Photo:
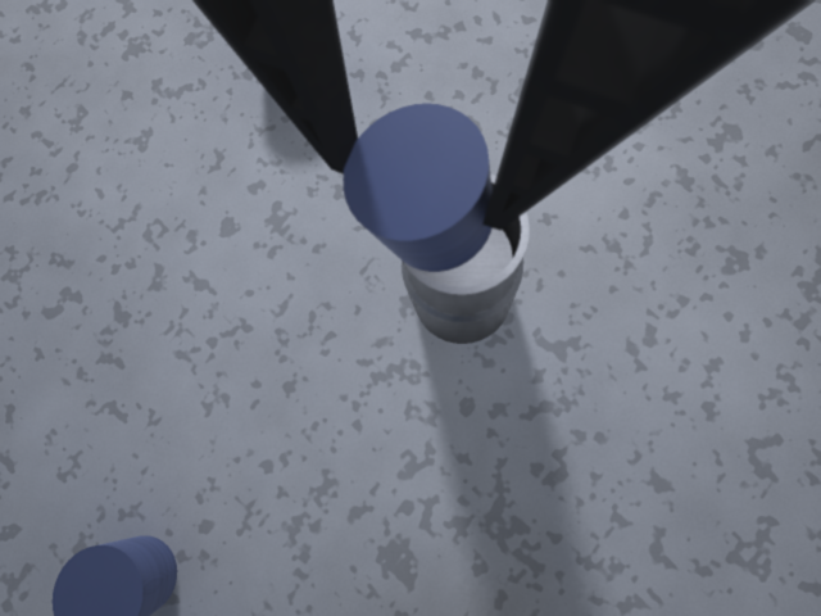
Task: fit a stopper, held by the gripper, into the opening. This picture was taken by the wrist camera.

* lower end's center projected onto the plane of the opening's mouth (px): (439, 225)
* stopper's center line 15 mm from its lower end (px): (425, 193)
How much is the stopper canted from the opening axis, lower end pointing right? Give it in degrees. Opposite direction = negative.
9
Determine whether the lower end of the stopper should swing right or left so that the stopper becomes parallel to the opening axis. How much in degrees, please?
9 degrees left
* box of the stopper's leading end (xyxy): [386, 170, 493, 271]
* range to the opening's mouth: 14.7 cm
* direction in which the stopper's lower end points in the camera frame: [0.26, 0.25, 0.93]
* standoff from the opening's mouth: 4.1 mm
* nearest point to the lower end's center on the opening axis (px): (461, 224)
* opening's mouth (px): (461, 229)
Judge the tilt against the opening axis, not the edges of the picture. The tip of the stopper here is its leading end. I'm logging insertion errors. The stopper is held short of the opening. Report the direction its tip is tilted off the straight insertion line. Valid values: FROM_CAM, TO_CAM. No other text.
TO_CAM
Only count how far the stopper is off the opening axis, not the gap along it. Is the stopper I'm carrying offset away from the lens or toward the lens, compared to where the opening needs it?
It's offset away from the lens.
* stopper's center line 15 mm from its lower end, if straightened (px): (436, 196)
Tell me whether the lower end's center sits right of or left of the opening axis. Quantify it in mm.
5.9 mm left
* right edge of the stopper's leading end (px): (493, 211)
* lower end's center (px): (438, 220)
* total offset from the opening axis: 6.1 mm
